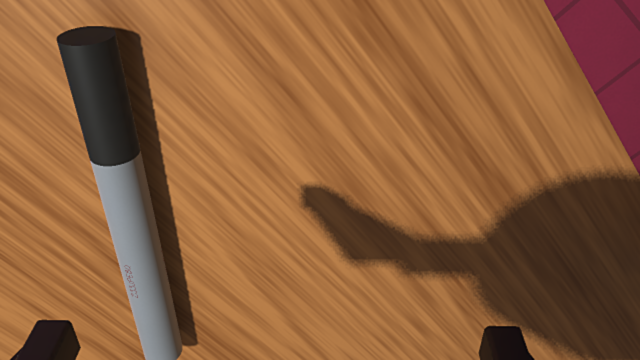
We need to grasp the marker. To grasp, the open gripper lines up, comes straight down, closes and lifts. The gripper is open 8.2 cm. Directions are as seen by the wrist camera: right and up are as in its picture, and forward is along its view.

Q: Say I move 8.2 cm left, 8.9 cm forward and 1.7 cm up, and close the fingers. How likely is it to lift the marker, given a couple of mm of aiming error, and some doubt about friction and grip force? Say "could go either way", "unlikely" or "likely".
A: likely
